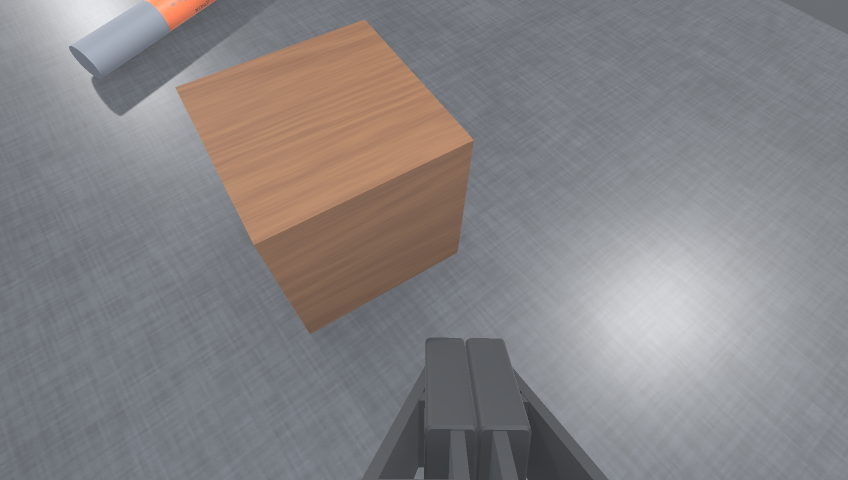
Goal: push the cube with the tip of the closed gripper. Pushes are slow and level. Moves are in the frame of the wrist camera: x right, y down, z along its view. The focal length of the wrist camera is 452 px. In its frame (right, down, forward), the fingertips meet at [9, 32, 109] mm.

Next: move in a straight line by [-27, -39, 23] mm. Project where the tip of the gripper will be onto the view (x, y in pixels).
[365, 214]

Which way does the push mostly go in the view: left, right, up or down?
up

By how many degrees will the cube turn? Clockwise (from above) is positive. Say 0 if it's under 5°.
0
